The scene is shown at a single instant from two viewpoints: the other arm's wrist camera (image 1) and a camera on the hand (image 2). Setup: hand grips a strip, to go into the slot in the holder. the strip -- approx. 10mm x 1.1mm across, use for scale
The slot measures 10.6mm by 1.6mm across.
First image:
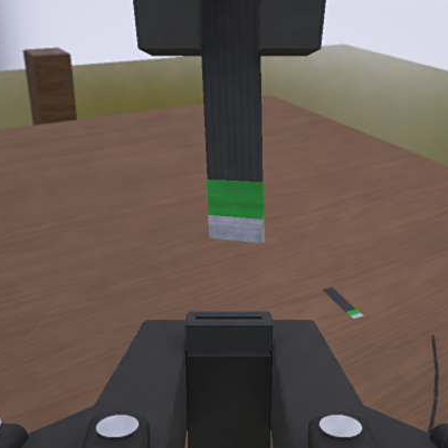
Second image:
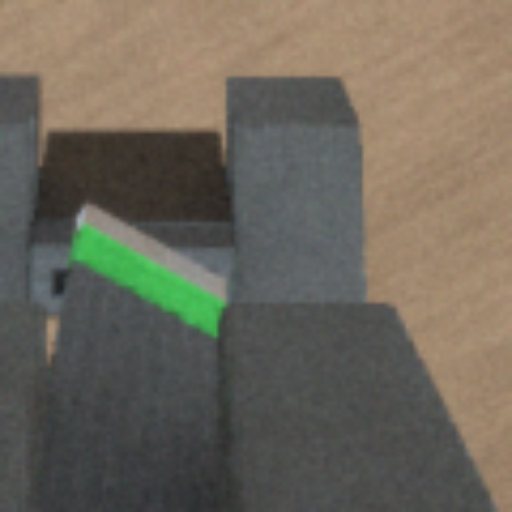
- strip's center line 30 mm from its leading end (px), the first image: [230, 48]
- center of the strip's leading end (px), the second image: [152, 248]

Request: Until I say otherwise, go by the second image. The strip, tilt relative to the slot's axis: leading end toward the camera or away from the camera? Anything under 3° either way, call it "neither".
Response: neither
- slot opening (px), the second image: [132, 284]

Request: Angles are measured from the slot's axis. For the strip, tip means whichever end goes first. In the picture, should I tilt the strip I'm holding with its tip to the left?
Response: Yes

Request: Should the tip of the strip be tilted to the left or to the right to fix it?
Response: The tip should be tilted to the left.

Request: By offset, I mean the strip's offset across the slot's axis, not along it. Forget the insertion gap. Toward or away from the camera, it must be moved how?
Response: Away from the camera

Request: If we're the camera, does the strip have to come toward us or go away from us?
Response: away from us
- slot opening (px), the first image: [229, 316]
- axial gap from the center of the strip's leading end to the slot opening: 11 mm
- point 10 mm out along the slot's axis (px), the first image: [229, 257]
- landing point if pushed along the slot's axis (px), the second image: [151, 193]
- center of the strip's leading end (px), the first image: [236, 239]
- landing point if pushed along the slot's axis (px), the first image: [236, 302]

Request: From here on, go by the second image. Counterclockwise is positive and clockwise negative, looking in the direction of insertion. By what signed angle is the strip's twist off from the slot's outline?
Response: -30°

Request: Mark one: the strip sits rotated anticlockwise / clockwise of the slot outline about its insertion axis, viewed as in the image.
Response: clockwise
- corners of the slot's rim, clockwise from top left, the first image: [196, 314], [261, 314], [261, 318], [196, 318]

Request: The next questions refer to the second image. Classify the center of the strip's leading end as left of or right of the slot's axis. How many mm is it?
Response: right, 1 mm
